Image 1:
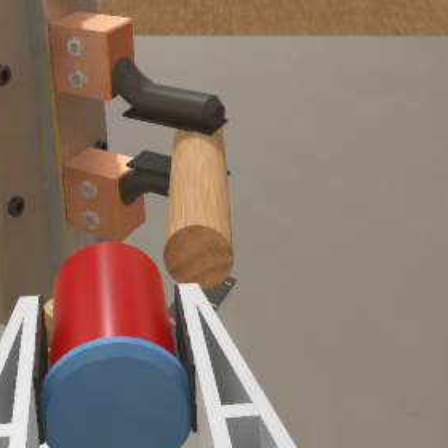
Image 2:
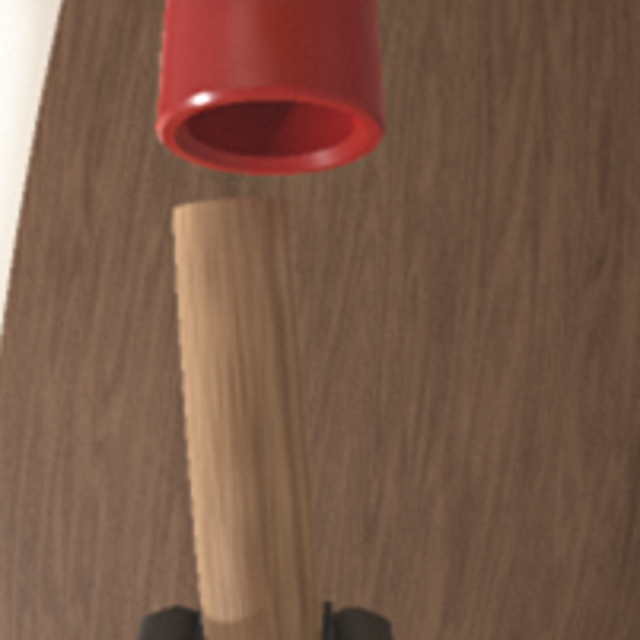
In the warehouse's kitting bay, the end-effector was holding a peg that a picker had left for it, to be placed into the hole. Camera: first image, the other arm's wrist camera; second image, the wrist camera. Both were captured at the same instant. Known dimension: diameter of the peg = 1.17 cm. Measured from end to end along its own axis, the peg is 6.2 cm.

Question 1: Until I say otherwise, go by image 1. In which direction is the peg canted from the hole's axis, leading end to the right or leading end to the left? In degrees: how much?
left, 8.2 deg

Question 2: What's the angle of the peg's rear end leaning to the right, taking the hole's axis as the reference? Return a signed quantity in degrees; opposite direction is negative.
8.2

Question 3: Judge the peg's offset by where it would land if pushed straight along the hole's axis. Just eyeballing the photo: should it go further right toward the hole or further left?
It should go further left.

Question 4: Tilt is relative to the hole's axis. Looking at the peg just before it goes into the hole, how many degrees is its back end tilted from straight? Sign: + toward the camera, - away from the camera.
-4.9°

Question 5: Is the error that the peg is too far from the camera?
No

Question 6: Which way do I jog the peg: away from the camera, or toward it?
away
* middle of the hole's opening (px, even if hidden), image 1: (108, 289)
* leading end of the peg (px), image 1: (198, 257)
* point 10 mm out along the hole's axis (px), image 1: (106, 255)
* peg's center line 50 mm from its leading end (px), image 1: (198, 144)
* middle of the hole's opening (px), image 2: (270, 140)
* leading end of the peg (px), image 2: (232, 207)
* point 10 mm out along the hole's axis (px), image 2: (270, 263)
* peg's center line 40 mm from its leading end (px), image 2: (259, 600)
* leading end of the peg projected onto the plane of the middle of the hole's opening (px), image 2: (232, 196)
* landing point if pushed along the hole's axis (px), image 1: (199, 261)
